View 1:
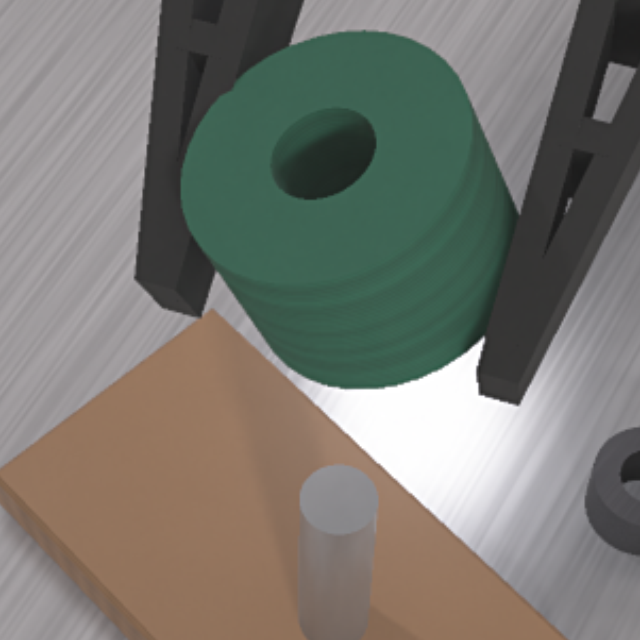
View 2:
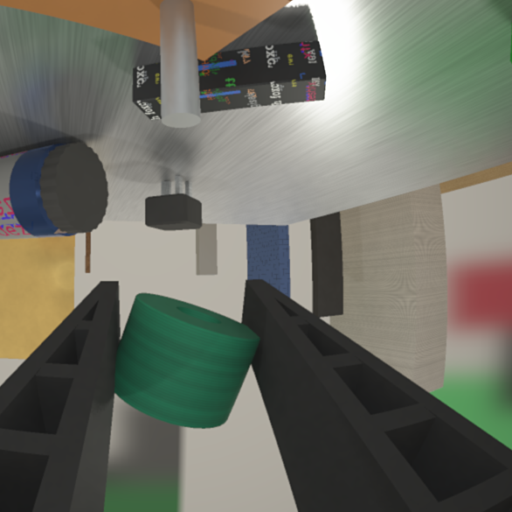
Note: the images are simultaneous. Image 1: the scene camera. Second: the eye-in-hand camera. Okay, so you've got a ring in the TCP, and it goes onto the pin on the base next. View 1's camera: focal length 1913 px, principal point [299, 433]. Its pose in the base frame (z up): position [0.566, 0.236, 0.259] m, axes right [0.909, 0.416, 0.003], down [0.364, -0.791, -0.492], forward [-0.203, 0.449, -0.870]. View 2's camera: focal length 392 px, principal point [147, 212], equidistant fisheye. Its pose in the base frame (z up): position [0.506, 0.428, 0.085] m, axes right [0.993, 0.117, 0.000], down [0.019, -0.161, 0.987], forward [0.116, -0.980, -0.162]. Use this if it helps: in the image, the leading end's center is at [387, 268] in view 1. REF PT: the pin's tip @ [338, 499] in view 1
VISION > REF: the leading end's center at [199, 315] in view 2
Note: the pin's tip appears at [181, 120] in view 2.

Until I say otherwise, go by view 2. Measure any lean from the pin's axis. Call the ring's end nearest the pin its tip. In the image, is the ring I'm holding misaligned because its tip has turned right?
Yes
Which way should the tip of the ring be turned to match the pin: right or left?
Left
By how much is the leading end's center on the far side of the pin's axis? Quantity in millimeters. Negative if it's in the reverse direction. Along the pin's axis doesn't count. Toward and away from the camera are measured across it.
-3
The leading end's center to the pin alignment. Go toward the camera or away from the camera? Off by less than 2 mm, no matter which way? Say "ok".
away
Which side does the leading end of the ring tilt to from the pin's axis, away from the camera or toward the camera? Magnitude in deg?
toward, 3.8°
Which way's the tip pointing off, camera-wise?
Toward the camera.
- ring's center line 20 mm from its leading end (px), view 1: [324, 156]
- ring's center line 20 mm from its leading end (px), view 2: [169, 393]
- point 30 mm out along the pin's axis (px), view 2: [183, 240]
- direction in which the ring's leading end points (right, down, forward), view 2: [0.32, -0.94, 0.05]
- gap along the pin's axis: 47 mm
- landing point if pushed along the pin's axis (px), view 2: [195, 114]
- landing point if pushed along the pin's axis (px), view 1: [371, 480]
